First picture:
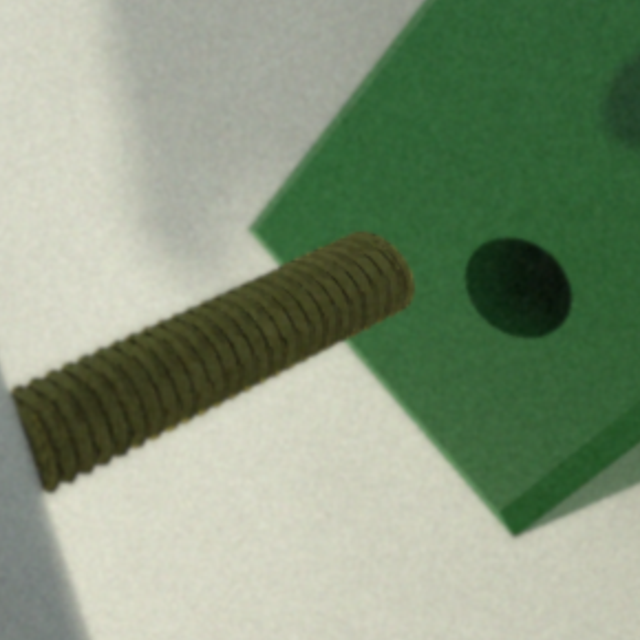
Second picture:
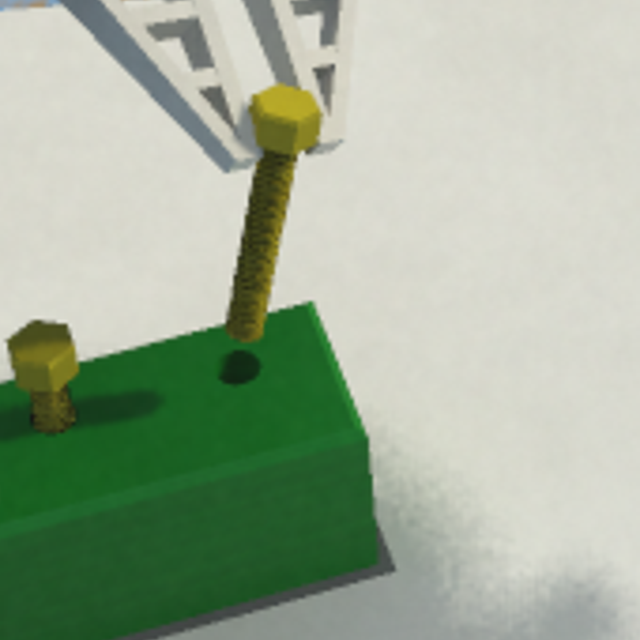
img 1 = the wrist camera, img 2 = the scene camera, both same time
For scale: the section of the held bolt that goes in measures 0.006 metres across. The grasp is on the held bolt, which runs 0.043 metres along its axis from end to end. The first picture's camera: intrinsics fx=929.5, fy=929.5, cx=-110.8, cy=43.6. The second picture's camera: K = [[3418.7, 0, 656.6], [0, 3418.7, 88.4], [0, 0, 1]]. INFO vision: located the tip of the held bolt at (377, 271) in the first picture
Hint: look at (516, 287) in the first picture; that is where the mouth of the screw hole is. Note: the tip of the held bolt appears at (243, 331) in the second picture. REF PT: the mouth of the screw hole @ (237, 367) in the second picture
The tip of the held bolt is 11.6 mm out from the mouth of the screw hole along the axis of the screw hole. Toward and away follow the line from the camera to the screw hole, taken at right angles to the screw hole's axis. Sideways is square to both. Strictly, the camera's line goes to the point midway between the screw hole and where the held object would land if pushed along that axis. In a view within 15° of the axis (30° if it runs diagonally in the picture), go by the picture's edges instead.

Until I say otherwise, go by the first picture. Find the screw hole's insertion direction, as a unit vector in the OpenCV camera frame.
[0.86, 0.04, 0.50]
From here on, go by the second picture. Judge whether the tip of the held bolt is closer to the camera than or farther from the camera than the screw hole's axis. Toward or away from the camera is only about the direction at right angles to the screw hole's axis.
closer
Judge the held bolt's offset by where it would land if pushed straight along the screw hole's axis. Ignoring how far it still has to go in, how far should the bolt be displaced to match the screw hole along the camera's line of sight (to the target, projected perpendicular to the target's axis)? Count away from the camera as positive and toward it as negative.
+3.3 mm
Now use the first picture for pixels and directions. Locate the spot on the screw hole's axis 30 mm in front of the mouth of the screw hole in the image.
(238, 336)
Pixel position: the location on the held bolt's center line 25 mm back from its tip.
(92, 409)
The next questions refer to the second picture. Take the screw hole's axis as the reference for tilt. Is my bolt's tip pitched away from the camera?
No.
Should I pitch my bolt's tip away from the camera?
Yes.
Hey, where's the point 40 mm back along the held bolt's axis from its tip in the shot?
(284, 117)
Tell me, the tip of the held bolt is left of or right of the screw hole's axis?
right
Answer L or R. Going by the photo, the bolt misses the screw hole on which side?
R
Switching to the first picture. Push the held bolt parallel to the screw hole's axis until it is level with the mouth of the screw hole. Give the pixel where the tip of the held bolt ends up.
(469, 258)
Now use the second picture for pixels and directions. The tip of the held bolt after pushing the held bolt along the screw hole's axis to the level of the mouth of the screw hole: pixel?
(249, 382)
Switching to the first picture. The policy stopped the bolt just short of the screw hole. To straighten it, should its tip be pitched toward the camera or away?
Its tip should be pitched away from the camera.
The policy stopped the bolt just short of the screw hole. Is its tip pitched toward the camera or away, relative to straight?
Its tip is pitched toward the camera.
